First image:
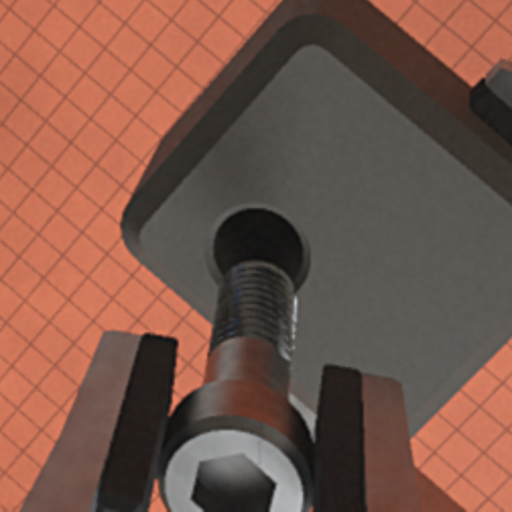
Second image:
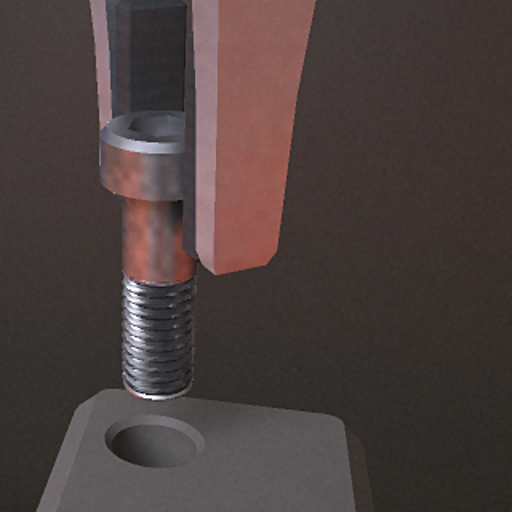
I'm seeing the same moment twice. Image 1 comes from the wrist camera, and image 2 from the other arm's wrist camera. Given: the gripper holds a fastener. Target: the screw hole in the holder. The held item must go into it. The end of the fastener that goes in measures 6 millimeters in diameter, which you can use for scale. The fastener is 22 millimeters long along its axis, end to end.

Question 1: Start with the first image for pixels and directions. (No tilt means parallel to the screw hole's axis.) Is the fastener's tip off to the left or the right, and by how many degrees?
The left, 2.6°
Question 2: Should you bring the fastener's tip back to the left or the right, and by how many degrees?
The right, 2.6°
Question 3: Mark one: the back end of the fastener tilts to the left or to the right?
right
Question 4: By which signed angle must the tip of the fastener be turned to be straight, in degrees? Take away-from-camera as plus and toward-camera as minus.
+4.5°
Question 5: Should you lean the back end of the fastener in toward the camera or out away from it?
toward
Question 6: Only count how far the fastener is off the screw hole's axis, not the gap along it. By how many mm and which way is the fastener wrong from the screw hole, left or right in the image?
0.7 mm right
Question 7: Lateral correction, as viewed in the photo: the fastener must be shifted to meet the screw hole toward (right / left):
Left
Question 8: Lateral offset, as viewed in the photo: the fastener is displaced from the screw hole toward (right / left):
Right
